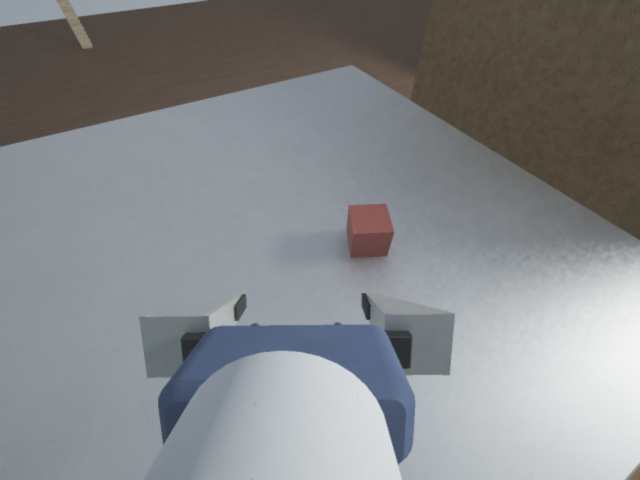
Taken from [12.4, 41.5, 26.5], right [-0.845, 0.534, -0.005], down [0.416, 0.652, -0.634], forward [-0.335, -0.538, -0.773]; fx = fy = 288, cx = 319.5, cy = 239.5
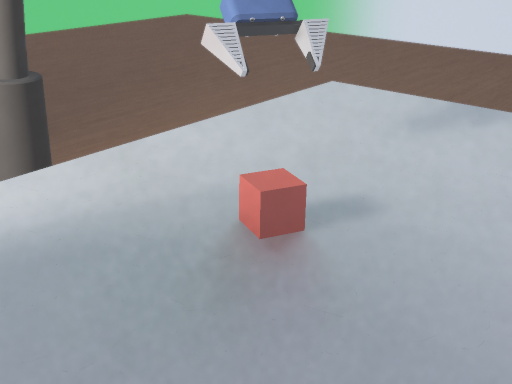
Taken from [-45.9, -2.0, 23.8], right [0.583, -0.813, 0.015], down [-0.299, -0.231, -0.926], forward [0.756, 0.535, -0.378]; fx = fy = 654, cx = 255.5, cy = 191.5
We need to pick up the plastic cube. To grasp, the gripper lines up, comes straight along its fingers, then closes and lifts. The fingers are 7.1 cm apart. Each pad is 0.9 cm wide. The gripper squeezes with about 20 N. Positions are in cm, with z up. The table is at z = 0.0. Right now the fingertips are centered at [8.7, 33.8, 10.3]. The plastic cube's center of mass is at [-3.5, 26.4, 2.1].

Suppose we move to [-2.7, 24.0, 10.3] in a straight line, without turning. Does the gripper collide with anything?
No
